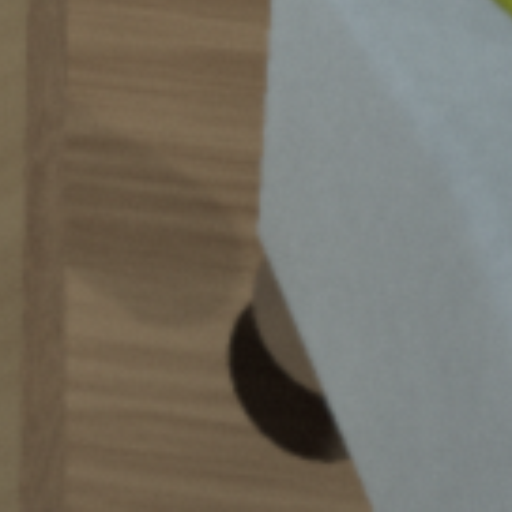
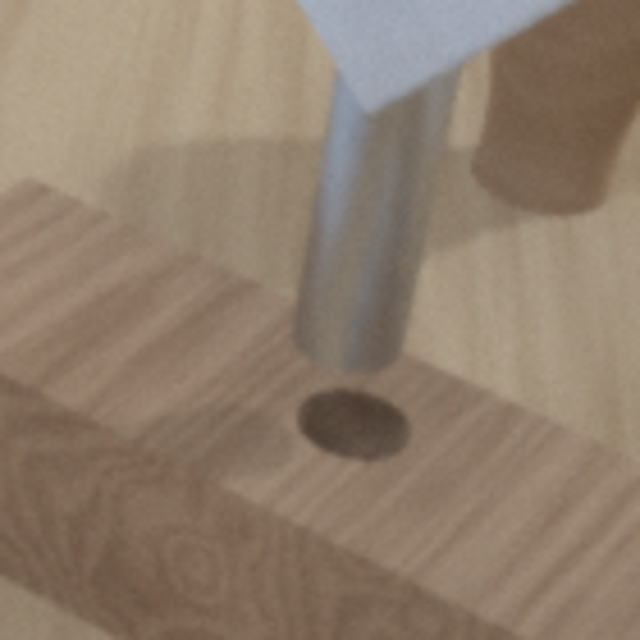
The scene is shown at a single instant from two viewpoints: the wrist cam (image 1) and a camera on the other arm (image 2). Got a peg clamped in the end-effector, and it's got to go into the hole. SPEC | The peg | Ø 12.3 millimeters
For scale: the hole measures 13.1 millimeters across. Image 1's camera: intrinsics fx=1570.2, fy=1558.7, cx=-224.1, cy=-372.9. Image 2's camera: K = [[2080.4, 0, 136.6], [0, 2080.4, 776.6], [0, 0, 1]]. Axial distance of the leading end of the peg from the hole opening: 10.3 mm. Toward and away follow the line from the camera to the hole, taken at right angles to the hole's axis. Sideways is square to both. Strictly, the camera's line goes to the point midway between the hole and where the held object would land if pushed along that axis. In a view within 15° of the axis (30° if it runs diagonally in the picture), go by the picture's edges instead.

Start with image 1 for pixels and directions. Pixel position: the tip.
(335, 311)
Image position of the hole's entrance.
(311, 370)
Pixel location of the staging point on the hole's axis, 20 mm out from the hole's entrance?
(393, 328)
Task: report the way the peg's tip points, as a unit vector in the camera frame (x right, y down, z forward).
[0.00, 0.57, 0.82]
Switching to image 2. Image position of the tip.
(347, 340)
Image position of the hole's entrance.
(353, 424)
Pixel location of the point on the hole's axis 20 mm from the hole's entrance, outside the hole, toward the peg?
(390, 268)
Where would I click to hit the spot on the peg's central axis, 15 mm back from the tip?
(370, 215)
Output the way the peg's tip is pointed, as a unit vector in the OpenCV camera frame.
[-0.09, 0.70, 0.70]
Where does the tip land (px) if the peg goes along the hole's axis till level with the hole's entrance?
(329, 418)
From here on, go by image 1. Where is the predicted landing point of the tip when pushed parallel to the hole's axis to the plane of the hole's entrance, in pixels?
(297, 333)
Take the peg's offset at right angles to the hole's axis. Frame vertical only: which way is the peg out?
Toward the top
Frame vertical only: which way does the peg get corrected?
Toward the bottom
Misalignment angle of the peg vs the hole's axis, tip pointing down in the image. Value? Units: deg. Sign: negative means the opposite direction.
2
